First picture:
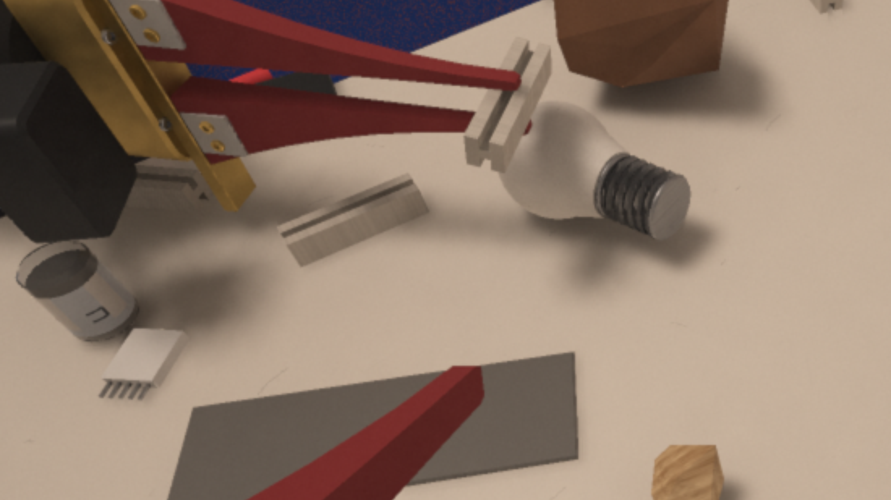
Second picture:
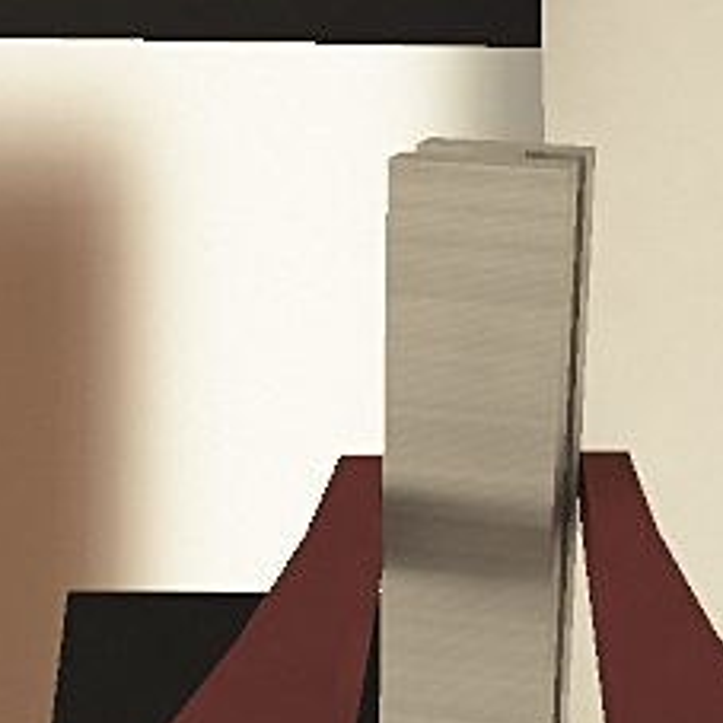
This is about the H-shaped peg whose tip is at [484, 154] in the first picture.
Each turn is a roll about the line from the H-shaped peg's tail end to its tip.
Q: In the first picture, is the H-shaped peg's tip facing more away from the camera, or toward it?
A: Toward

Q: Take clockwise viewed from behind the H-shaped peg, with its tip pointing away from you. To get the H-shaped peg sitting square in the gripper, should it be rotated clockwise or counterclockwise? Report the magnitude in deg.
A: 11.5° clockwise

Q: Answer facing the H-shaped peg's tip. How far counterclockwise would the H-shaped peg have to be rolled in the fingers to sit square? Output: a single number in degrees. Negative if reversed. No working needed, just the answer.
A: +11.5

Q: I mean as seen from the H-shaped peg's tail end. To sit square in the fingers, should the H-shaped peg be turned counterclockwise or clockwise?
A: Clockwise
